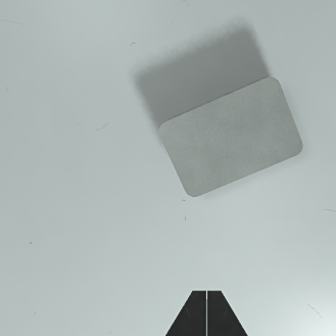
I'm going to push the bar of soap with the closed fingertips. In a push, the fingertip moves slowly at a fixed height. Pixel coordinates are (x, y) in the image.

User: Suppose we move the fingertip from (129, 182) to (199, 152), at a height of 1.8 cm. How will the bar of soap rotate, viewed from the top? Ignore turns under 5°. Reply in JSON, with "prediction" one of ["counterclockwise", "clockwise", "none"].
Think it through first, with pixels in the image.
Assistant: In the image, it goes mostly right.
The center of mass is at (230, 136).
The push's line passes through the center of mass.
Pushing right, through the center of mass, slides it with almost no turn.
Answer: {"prediction": "none"}
